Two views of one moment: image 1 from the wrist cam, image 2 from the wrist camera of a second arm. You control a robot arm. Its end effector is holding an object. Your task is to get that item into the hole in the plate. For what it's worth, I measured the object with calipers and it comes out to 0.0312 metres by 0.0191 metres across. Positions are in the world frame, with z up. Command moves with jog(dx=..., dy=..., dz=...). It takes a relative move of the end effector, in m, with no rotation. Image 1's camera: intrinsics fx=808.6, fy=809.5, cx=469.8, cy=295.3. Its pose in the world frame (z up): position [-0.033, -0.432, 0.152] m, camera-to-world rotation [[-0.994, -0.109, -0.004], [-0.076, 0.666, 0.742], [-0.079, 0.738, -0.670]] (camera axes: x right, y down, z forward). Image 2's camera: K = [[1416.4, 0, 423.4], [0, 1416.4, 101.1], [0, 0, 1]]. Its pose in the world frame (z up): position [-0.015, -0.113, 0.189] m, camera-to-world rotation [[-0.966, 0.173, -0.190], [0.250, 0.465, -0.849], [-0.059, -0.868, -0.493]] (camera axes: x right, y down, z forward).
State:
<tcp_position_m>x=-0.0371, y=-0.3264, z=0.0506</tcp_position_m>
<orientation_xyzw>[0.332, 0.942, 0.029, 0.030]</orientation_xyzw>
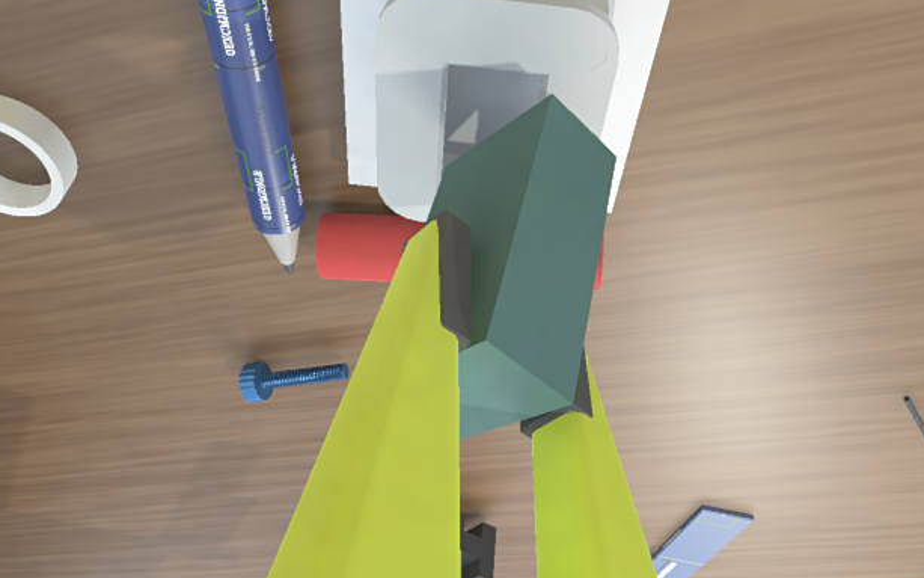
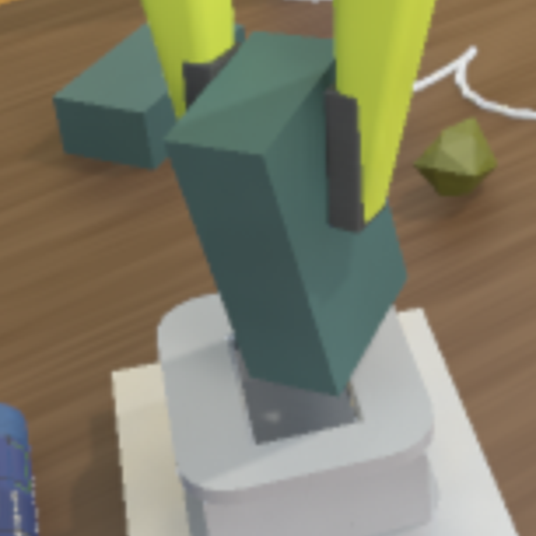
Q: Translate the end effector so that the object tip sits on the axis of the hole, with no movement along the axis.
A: jog(dx=0.0087, dy=0.0015, dz=0.0000)
